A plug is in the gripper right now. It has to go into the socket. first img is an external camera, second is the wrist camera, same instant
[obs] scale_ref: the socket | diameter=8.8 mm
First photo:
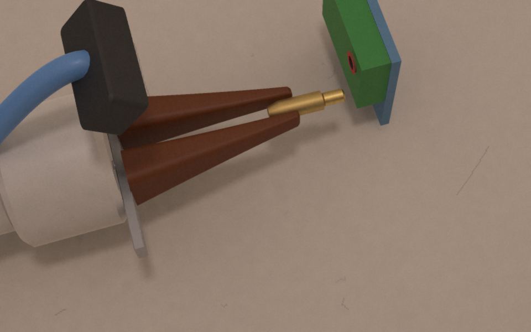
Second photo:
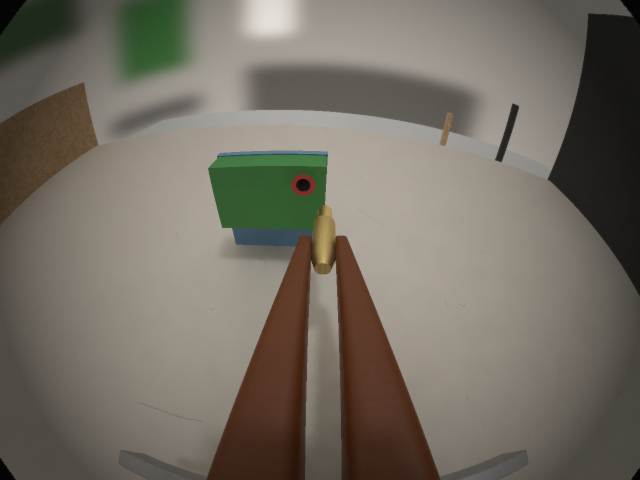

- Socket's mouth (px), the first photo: (351, 62)
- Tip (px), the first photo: (344, 94)
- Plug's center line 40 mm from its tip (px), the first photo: (280, 110)
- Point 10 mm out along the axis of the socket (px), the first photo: (335, 67)
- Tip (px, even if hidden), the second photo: (324, 209)
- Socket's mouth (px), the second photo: (303, 185)
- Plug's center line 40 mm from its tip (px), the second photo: (323, 257)
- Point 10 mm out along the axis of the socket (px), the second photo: (302, 193)
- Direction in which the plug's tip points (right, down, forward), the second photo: [0.02, -0.68, 0.73]
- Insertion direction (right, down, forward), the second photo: [0.00, -0.68, 0.73]
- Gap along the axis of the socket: 8.1 mm
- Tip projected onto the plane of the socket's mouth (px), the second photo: (324, 202)
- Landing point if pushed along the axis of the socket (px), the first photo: (356, 91)

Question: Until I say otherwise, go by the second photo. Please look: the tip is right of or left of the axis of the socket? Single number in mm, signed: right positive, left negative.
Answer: 13.7

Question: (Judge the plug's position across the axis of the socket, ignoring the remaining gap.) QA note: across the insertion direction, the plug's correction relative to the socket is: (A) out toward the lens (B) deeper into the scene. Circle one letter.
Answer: A

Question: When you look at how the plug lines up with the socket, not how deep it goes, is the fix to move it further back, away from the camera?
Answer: No

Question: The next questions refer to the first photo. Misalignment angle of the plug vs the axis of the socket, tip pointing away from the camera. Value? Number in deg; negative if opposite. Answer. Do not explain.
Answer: -1

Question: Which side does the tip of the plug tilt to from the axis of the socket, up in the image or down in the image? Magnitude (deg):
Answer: Down, 1 deg

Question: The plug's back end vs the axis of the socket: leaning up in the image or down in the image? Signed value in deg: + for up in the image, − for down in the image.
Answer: 1
